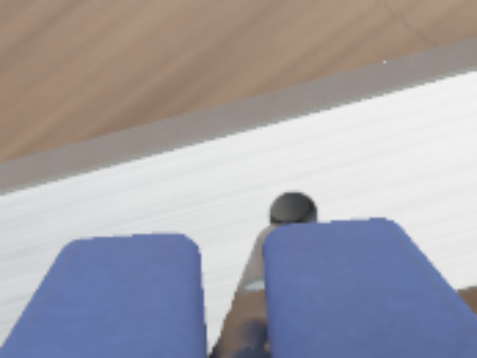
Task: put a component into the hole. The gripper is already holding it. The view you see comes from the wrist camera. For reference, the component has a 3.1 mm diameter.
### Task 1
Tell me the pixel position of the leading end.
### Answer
[279, 247]
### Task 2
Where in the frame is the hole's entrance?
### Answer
[293, 216]
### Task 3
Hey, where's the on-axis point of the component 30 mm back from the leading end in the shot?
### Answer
[253, 332]
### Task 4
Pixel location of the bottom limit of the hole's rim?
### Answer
[293, 239]
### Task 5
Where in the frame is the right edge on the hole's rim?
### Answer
[317, 216]
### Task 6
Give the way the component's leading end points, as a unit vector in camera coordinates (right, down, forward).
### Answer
[0.11, -0.06, 0.99]
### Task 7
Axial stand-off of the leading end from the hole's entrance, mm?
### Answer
Hard to tell when looking along the axis: probably 19 to 36 mm. A look from the side would settle it.
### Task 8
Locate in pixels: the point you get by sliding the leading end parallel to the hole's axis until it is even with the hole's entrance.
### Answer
[265, 194]
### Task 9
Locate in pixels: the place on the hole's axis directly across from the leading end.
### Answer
[314, 274]
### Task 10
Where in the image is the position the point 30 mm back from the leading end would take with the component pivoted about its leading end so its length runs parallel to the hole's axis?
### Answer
[300, 328]
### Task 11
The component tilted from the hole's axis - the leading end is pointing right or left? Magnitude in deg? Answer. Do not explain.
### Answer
Right, 4 deg
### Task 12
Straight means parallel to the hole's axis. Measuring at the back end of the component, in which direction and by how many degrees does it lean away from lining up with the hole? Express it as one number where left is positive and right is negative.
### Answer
+4°
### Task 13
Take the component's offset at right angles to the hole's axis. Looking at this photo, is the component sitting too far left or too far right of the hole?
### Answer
It's sitting too far left.
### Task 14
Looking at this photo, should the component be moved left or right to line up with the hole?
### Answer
It should be moved right.
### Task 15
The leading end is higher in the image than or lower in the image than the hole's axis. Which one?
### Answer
Higher
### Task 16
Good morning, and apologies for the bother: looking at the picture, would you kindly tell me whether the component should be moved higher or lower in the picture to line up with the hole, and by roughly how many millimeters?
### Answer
Lower, by 1.7 mm
